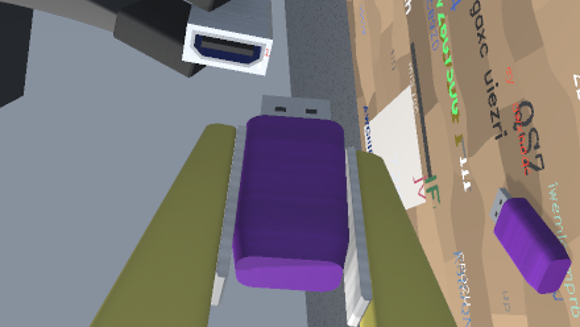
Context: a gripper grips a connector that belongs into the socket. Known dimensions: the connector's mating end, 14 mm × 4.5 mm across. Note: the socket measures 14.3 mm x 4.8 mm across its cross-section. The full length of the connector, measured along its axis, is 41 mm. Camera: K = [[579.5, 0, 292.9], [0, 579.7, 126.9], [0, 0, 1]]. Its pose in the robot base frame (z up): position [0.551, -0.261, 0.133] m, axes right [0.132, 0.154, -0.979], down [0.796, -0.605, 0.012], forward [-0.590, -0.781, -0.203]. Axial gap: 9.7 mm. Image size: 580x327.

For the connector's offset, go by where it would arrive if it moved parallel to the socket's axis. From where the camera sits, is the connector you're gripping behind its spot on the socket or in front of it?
Behind

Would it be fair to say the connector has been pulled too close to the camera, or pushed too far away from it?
pushed

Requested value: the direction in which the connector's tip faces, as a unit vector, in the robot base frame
[-0.97, -0.15, -0.18]

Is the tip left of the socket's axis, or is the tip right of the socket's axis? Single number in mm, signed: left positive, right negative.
-14.3

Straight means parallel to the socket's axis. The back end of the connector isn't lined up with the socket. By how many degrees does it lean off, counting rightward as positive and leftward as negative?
-4°

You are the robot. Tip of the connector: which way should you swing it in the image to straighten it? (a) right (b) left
b

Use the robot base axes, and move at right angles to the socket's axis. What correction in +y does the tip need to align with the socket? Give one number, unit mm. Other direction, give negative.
5.8

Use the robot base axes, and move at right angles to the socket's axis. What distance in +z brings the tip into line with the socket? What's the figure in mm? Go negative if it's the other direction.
14.8

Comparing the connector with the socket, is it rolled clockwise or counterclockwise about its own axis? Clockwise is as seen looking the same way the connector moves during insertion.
Counterclockwise

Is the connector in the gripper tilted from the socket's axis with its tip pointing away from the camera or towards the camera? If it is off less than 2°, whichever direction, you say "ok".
Towards

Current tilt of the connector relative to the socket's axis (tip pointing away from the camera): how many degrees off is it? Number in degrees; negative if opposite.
-10

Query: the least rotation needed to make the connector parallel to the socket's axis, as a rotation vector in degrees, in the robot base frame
[-2, 3, 11]
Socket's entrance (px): (227, 50)
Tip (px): (295, 104)
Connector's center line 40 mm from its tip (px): (289, 270)
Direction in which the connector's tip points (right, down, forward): [0.03, -0.68, 0.73]
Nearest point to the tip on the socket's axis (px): (225, 71)
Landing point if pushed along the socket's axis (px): (293, 82)
